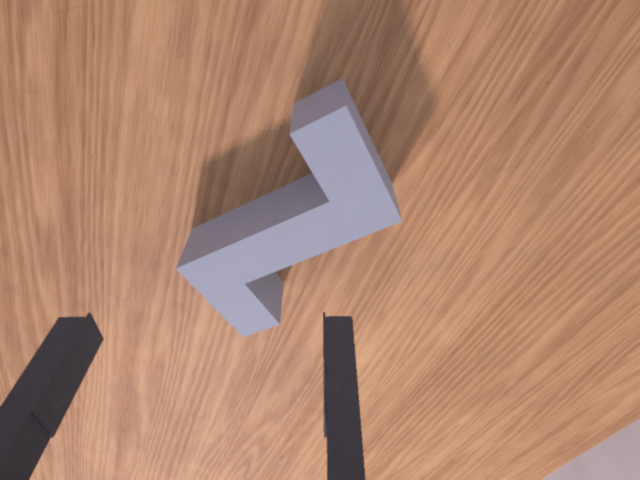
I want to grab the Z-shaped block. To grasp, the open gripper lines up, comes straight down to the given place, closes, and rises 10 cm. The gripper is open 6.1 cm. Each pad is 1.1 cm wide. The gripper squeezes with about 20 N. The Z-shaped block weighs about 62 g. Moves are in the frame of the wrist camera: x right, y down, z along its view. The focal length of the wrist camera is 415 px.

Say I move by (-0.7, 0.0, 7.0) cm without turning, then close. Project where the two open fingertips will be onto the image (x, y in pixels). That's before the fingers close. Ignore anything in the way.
(167, 291) and (306, 291)

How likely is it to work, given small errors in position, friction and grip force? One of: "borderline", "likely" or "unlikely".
likely
